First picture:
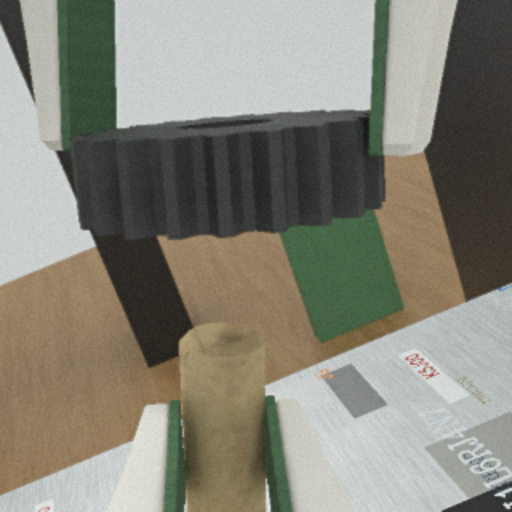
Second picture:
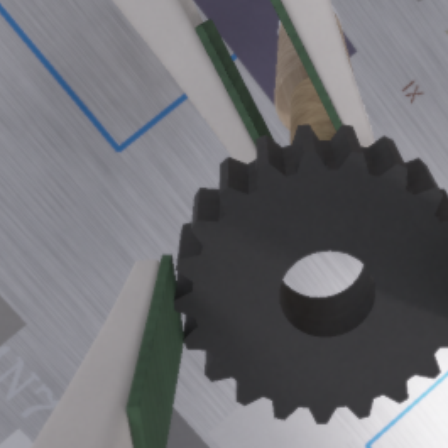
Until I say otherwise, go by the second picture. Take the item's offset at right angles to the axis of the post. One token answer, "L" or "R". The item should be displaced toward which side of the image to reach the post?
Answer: R

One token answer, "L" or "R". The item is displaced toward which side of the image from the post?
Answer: L

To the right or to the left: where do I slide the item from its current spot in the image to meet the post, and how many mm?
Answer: To the right, 1.5 mm

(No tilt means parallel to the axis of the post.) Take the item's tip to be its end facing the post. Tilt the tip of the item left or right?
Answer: Right

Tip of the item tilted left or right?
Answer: Left
